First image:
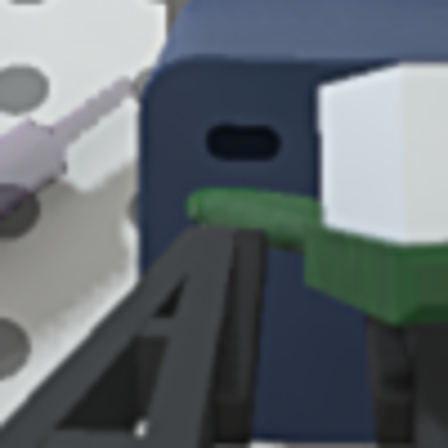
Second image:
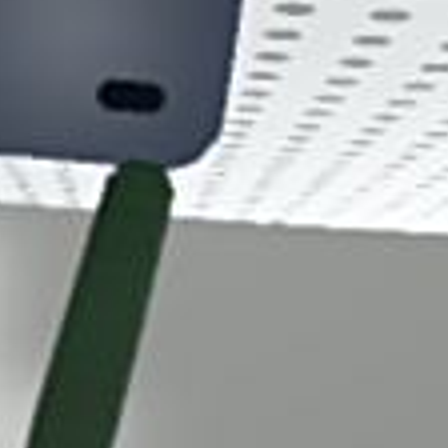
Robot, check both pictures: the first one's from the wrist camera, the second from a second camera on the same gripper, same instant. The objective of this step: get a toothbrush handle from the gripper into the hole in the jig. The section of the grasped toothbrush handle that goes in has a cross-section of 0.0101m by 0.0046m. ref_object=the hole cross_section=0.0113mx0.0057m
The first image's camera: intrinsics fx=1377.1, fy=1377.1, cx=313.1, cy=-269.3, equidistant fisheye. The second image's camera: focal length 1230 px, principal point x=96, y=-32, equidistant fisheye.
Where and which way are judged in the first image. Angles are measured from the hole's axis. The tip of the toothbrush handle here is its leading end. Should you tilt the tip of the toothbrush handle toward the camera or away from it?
toward

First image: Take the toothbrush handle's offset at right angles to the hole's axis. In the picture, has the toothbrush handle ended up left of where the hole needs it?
Yes

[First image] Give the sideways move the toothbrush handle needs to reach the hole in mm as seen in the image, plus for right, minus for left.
+1.3 mm

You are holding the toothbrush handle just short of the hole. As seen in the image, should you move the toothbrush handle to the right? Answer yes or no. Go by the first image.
Yes

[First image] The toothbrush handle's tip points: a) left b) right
a
